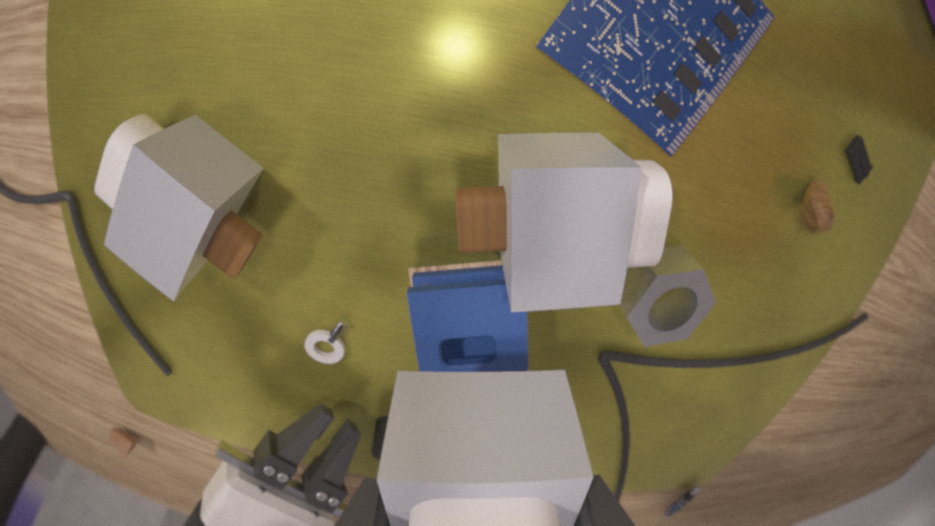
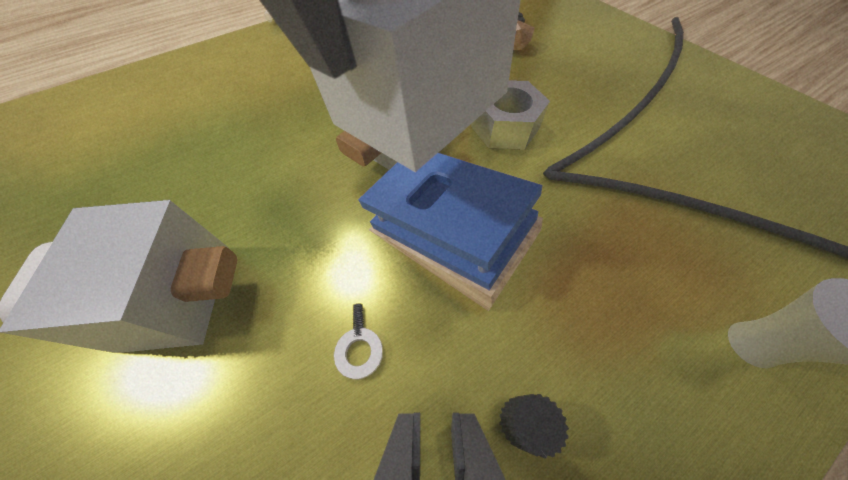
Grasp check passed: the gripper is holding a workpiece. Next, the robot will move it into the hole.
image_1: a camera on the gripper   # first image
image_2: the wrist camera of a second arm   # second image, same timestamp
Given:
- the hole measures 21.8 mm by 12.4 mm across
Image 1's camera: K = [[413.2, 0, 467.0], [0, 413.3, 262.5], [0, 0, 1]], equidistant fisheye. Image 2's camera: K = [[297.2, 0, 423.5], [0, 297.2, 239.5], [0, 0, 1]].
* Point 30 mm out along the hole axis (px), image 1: [469, 399]
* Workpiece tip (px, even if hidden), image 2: [424, 144]
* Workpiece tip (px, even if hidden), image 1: [479, 384]

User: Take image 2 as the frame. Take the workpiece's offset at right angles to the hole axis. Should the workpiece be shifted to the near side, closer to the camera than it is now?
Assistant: Yes

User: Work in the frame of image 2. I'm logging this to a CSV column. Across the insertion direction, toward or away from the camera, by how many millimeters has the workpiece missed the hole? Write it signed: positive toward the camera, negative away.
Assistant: -2.5
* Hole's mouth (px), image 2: [429, 189]
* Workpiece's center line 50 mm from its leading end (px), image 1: [483, 511]
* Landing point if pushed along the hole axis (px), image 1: [477, 351]

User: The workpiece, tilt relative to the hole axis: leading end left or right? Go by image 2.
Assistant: Left

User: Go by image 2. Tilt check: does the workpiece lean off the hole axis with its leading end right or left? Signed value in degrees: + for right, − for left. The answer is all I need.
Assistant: -5
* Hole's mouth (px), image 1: [468, 352]
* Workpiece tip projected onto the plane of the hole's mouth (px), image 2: [433, 184]
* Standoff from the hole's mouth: 22.1 mm

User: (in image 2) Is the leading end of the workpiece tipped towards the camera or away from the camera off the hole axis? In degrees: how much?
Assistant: Away, 6°

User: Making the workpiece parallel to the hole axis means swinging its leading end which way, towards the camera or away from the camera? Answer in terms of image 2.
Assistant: Towards

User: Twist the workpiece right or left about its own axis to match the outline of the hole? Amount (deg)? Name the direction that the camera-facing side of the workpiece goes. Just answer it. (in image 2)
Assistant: Right, 5°
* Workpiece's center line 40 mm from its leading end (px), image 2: [411, 32]

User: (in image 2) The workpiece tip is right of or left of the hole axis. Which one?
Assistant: Right

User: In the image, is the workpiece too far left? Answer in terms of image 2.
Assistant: No
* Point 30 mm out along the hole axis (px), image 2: [415, 131]

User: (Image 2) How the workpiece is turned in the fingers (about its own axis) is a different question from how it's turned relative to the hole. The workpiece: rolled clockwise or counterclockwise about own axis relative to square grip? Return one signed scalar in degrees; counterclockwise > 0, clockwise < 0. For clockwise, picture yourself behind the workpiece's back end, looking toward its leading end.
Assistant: 0

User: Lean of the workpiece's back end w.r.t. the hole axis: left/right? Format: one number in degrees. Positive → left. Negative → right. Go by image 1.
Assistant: 1
